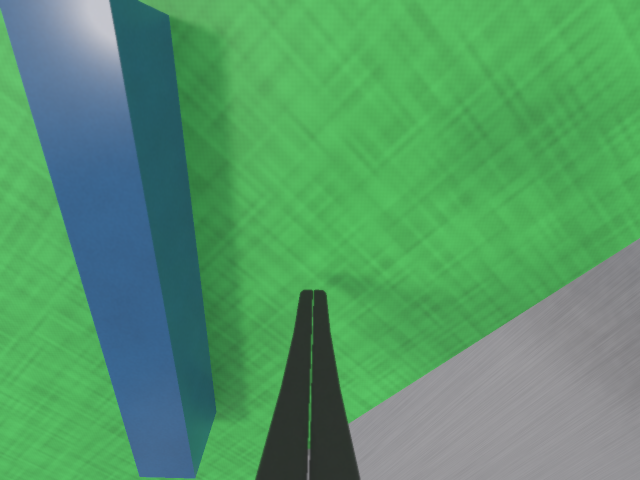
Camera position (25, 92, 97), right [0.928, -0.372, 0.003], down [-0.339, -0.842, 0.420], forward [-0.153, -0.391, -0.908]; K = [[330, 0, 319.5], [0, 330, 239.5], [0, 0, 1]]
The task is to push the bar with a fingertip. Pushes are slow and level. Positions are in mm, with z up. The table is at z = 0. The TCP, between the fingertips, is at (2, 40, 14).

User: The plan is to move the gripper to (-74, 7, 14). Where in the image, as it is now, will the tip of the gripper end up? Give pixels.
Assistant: (158, 426)

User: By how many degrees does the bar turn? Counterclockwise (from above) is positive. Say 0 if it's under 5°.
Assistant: -13
